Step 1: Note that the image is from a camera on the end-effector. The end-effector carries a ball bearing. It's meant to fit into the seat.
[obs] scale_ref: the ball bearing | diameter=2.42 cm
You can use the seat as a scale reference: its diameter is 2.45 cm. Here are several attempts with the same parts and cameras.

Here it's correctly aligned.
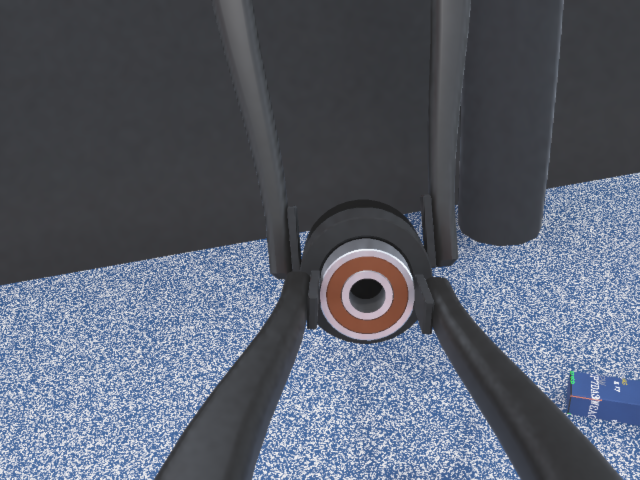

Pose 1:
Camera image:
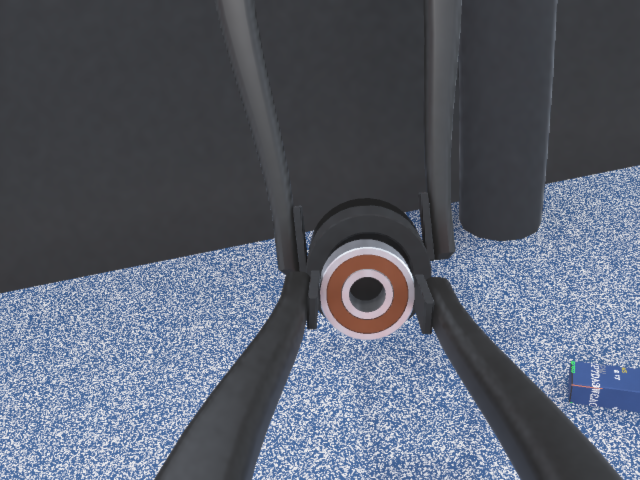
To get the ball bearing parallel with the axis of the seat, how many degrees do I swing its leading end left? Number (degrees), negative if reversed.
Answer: -1

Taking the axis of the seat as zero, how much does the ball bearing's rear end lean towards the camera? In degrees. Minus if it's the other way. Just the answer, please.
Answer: +3
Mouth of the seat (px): (368, 275)

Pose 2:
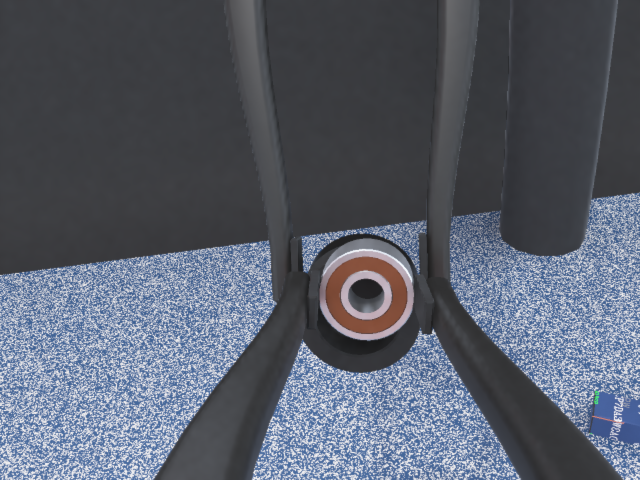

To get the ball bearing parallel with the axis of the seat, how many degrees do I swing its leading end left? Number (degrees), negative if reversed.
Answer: -2

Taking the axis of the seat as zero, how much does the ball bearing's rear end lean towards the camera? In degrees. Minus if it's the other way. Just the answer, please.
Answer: +1
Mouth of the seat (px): (357, 316)

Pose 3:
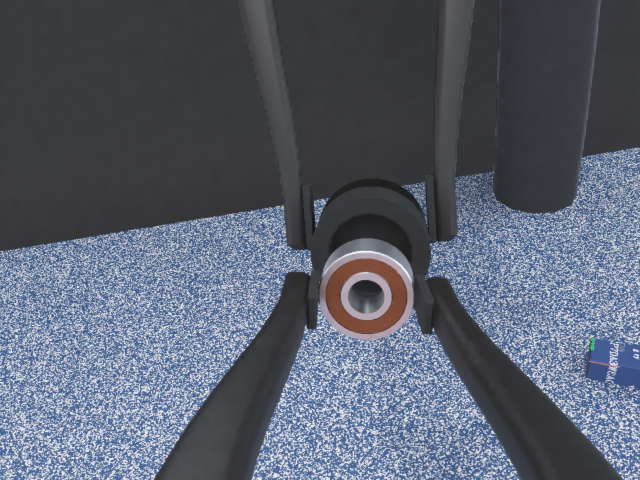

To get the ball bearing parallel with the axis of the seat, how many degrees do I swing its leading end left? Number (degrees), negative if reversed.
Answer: 0

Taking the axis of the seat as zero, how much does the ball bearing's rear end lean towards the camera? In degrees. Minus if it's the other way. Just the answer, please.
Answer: 0
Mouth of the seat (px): (370, 254)

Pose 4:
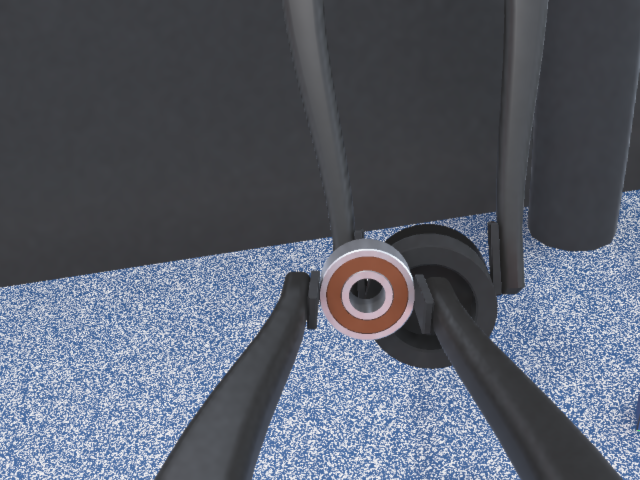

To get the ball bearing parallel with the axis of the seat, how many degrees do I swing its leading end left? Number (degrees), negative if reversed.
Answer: -6

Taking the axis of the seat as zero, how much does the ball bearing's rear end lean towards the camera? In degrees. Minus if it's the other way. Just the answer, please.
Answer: +1
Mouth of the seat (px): (429, 309)
